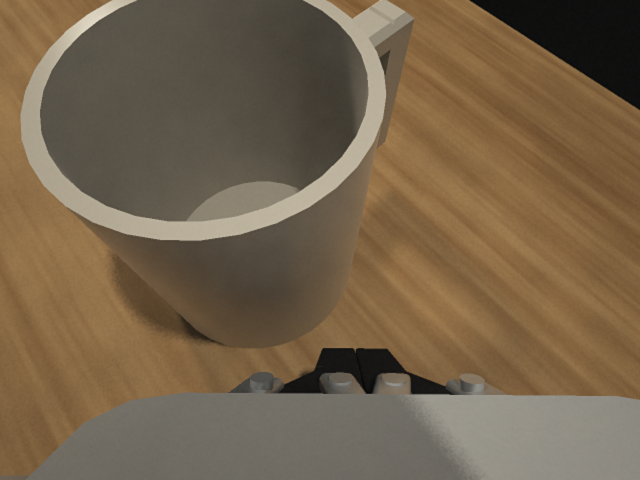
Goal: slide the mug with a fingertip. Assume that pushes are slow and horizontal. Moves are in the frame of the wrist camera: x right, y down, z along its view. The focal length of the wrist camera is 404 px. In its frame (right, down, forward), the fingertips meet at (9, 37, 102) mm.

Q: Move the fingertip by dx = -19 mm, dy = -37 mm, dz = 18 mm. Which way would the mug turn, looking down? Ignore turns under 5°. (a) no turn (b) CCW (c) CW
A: a

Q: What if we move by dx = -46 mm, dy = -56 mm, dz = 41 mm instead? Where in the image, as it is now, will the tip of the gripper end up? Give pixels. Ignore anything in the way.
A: (215, 188)

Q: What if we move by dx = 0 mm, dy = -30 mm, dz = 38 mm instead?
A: (344, 260)

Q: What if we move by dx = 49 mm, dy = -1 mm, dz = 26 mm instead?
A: (502, 355)
